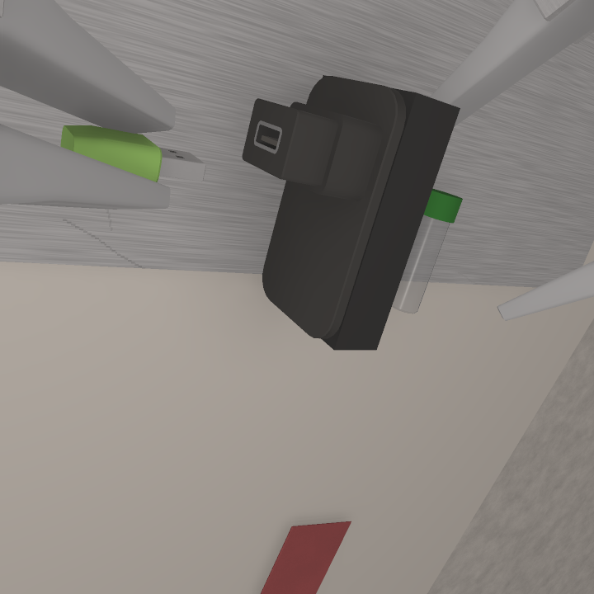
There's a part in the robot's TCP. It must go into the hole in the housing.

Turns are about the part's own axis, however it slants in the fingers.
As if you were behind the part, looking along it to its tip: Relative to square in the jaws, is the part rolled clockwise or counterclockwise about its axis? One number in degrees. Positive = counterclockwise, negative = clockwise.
-25
